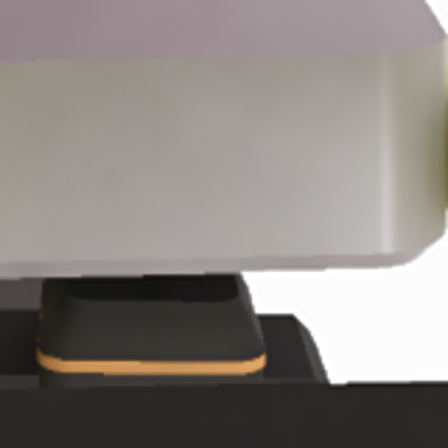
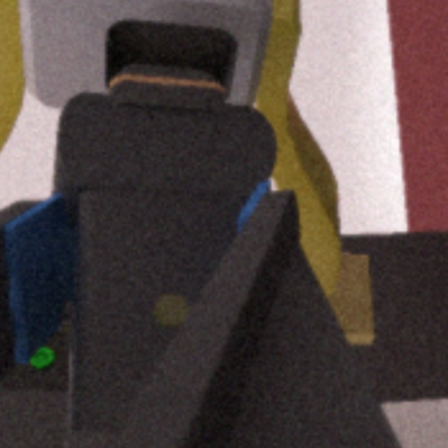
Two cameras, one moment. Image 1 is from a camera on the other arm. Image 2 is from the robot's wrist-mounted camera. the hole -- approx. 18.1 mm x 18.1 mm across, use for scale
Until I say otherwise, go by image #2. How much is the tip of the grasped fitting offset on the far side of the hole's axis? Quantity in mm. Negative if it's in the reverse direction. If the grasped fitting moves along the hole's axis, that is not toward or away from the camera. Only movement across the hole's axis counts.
1.5
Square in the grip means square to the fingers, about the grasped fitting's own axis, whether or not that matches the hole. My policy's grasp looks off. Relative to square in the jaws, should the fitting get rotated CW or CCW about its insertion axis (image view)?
CCW
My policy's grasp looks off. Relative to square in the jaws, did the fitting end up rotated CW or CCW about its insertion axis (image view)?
CW
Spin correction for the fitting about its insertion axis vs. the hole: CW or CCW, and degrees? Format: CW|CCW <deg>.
CCW 4
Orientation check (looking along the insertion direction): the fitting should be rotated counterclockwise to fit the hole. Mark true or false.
True
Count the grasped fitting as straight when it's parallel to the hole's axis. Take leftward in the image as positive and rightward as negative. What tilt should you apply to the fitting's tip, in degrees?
-4°
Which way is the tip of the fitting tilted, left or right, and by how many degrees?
Left, 4 degrees
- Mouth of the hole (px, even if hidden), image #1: (137, 210)
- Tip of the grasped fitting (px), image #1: (150, 269)
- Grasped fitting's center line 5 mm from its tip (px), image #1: (148, 330)
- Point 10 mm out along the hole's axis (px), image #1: (142, 331)
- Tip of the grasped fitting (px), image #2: (162, 92)
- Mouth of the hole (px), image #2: (170, 65)
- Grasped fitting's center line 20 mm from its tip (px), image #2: (163, 201)
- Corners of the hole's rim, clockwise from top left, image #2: (112, 21), (234, 33), (222, 105), (110, 96)
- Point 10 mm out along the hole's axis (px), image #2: (167, 116)
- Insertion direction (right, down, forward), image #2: [-0.06, -0.82, 0.58]
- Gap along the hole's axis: 4.3 mm
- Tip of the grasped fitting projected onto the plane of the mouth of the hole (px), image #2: (164, 71)
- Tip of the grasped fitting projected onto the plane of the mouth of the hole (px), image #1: (148, 216)
